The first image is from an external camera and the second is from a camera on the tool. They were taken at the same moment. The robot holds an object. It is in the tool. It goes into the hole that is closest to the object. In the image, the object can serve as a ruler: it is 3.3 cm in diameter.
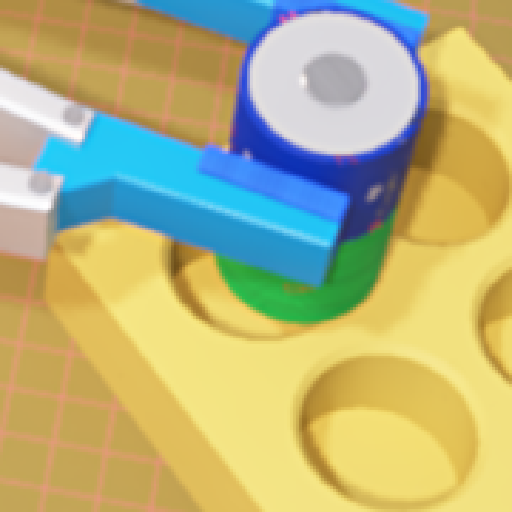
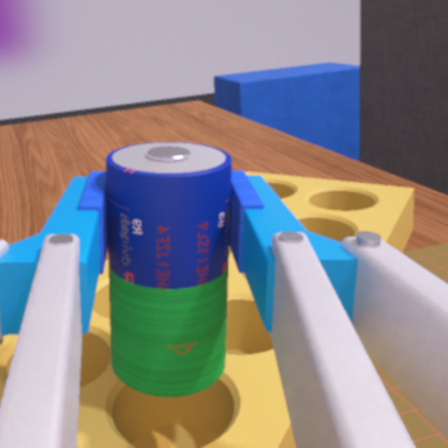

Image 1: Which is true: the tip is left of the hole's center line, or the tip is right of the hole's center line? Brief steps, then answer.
Tip at [297, 251], hole at [255, 260]
Gap along the axis ≈ 7.8 mm
Pushed straight in, it lands at [292, 273]
Its miss has a component of 38.4 px right
Scale that way ≈ 5.11 px/mm
Offset = 38.4 / 5.11 = 7.5 mm
Answer: Right
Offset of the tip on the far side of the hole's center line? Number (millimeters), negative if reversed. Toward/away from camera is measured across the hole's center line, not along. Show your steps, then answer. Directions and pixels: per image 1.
Image 1: tip at [297, 251], hole at [255, 260]
Image 2: tip at [168, 358], hole at [172, 399]
Let g be the gap along the axis, d the offset away from image 1's camera, and s the offset to the right in image 1
s ≈ 7.5 mm
In image 1 it looks 3.6 mm out along the axis: 0.56 g + 0.83 d - 0.01 s = 3.6
In image 2 it looks 10.8 mm out along the axis: 0.78 g - 0.09 d + 0.62 s = 10.8
Solving: g = 7.8 mm, d = -0.8 mm
Answer: -0.8
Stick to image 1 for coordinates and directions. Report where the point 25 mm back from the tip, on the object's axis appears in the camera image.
[311, 186]
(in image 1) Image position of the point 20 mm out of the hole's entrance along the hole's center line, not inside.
[268, 204]
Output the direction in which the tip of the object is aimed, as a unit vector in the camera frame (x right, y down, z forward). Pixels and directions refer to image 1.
[0.04, 0.54, 0.84]
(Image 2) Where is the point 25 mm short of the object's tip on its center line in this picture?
[168, 280]
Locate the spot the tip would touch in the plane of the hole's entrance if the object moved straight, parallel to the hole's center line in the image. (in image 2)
[170, 381]
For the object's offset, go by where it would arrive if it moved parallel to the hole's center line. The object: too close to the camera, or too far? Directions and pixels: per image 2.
Too far
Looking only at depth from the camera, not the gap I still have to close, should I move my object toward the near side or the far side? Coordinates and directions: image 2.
Toward the near side.
